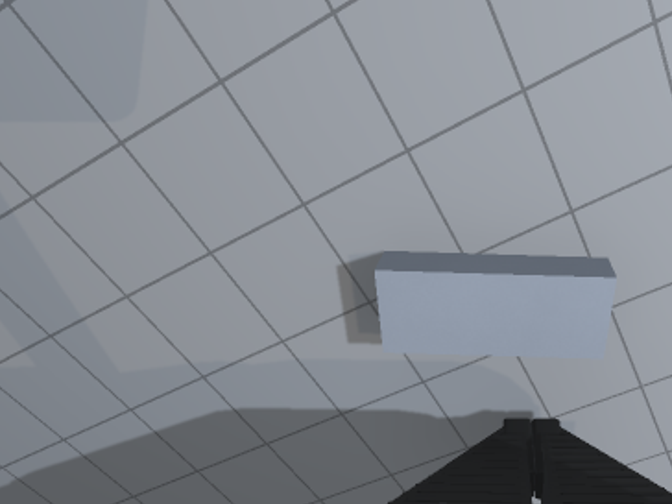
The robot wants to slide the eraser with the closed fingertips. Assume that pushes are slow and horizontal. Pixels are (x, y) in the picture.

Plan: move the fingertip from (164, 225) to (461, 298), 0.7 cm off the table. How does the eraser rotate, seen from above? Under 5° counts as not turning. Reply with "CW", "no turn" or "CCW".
no turn
